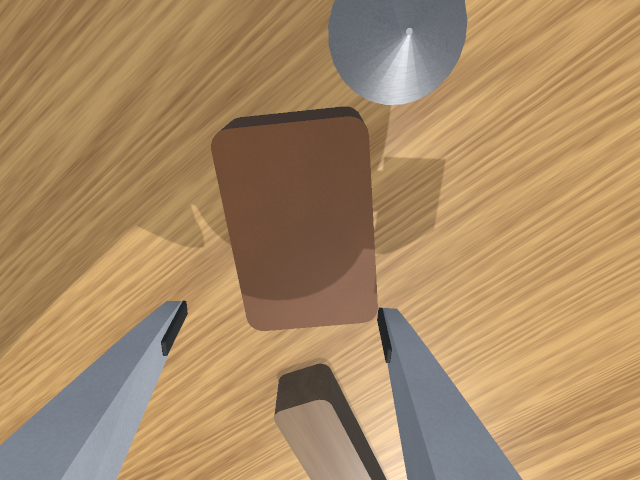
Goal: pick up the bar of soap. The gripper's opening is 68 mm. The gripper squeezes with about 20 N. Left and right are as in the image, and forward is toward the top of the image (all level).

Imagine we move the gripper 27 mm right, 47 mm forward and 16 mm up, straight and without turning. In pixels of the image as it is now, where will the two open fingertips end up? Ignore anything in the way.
[246, 198] and [492, 207]

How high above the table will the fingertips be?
53 mm

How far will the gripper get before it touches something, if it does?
All the way

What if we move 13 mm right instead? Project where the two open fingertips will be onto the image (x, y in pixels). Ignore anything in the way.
[224, 307] and [414, 313]
